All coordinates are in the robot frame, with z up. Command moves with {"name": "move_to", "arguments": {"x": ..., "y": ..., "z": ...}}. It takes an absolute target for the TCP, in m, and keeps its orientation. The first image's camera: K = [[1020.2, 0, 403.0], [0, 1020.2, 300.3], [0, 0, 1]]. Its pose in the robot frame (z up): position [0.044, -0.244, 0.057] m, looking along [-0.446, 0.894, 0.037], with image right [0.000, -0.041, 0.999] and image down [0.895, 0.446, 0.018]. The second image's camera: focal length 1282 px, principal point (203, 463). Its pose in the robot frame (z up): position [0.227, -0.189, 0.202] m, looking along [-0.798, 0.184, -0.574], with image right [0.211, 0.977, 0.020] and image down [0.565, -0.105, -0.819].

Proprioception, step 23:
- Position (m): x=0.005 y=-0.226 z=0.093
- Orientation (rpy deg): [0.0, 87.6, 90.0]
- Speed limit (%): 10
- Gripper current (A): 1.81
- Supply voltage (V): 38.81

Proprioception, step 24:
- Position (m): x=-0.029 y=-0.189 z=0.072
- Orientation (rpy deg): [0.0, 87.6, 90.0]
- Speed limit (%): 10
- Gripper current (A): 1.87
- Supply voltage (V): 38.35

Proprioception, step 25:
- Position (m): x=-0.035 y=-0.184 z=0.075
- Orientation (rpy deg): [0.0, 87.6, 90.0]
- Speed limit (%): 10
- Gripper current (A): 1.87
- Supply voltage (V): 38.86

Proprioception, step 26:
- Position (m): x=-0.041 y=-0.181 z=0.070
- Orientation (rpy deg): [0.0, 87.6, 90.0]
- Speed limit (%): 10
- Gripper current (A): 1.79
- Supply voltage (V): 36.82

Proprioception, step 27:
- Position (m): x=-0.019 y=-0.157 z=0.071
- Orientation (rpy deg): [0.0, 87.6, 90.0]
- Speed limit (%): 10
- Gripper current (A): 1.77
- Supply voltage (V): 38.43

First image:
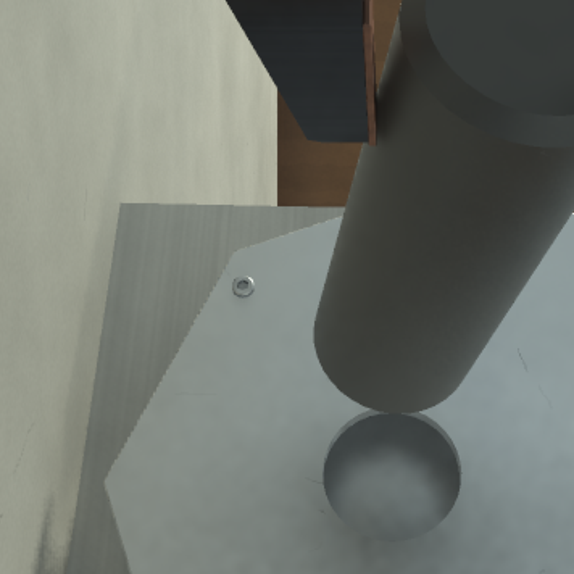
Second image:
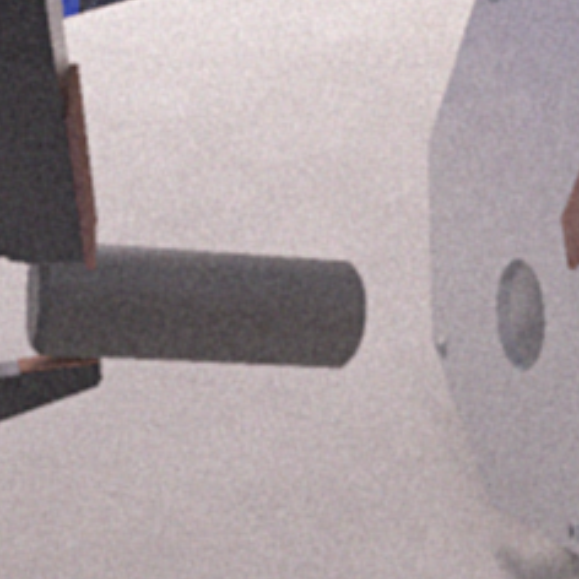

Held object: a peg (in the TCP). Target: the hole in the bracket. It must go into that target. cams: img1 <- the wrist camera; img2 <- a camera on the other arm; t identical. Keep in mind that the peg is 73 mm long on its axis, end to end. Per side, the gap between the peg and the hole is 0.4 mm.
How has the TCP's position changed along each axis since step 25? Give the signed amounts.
x=0.016 y=0.027 z=-0.004
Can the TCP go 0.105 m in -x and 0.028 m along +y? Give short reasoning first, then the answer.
Now at x=-0.019 y=-0.157 z=0.071
Move by x=-0.105 y=0.028 z=0.000
x: -0.019 - 0.105 = -0.124
y: -0.157 + 0.028 = -0.129
z: 0.071 + 0.000 = 0.071
Final answer: {"name": "move_to", "arguments": {"x": -0.124, "y": -0.129, "z": 0.071}}
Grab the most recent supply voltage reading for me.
38.43 V
